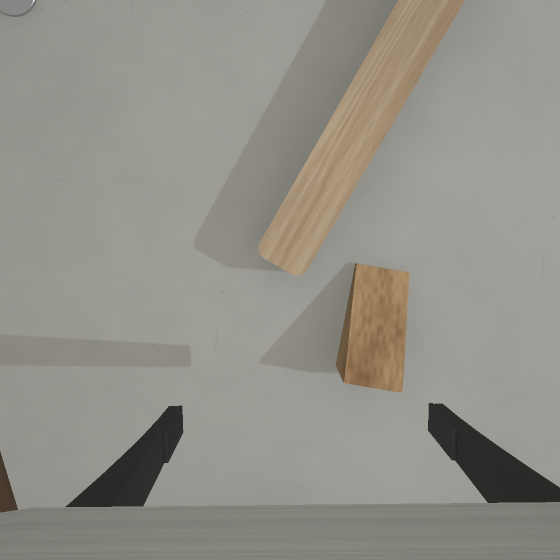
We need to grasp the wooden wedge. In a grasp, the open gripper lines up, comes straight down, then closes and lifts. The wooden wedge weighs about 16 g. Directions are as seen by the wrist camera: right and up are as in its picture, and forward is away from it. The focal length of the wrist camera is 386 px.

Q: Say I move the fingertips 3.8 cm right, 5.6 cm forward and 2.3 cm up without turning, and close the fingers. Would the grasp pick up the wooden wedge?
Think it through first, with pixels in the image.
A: Open fingertips: (281, 337) and (459, 336)
Their height above the table: 1.0 cm
Way in: clear.
The fingers overlap it by 1.2 cm from their tips.
Width at the pads: 3.0 cm
Once gripped, the pads press on it about 10° from head-on.
Weight: about 16 g
Center of mass: (372, 337), 0.0 cm horizontally from the middle of where it's gripped
The pads can hold that.
Answer: Yes.
